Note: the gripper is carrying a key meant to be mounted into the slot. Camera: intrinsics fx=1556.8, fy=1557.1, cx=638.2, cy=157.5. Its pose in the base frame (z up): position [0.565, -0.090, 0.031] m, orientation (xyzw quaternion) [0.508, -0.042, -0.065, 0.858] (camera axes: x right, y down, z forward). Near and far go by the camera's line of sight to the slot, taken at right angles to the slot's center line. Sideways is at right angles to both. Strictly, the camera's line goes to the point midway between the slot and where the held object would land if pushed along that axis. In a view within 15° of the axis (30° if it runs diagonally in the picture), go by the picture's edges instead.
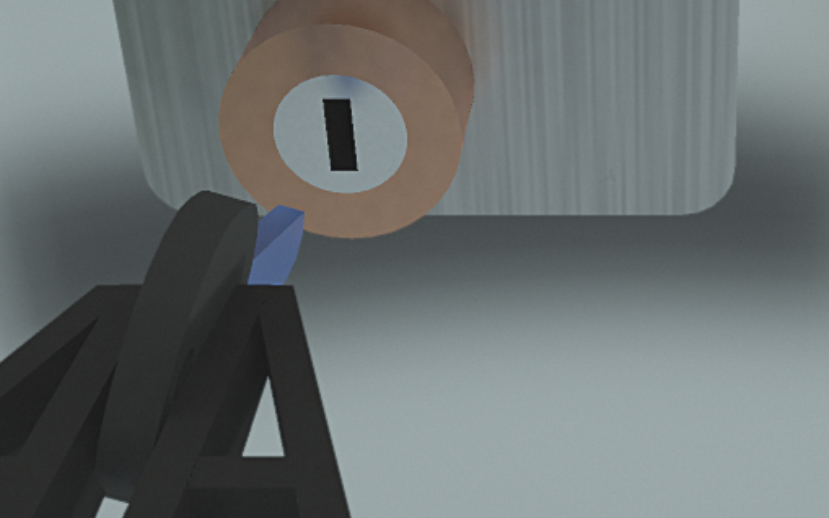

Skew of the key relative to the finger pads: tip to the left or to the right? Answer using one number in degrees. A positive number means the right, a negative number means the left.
-3
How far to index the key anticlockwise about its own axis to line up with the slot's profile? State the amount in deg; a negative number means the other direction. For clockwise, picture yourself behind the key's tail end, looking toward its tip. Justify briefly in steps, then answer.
Across its tip, its midline runs from (273, 239) to (299, 247)
Matched to the slot, that would run from (273, 243) to (299, 243)
So it's rolled about 17° clockwise
=> 17
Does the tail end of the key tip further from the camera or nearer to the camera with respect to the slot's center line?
Nearer
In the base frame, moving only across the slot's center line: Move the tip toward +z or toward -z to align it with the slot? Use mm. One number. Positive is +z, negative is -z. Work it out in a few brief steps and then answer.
Move to the right ≈ 1.2 mm, along [0.91, -0.14, 0.40]
Move further from the camera ≈ -3.7 mm, along [-0.40, 0.06, 0.92]
z: 1.2 × 0.4 + -3.7 × 0.92 = -2.9 mm
=> -2.9
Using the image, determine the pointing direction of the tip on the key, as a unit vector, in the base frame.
[-0.19, -0.91, 0.37]
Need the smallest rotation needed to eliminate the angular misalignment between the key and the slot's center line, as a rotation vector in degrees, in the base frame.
[21, -3, 3]
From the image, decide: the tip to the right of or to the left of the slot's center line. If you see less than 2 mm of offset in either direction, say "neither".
neither
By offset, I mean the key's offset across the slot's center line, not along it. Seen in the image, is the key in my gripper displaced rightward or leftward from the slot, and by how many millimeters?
Leftward, 1.2 mm
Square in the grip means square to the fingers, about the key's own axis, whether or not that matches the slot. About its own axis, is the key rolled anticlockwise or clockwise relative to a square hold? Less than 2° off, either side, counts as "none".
Clockwise
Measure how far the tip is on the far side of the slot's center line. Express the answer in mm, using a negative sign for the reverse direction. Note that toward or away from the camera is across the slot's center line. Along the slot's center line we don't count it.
3.7
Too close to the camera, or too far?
Too far.
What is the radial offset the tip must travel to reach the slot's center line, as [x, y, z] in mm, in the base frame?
[2.6, -0.4, -2.9]
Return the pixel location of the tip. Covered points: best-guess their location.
(286, 243)
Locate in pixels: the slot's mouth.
(340, 135)
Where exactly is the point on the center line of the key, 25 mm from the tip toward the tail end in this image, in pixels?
(230, 297)
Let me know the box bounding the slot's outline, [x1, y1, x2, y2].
[322, 98, 358, 170]
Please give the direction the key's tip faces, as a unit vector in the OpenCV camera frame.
[-0.04, -0.12, 0.99]
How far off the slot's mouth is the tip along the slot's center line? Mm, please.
17.3 mm
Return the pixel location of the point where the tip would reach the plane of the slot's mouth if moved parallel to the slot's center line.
(319, 158)
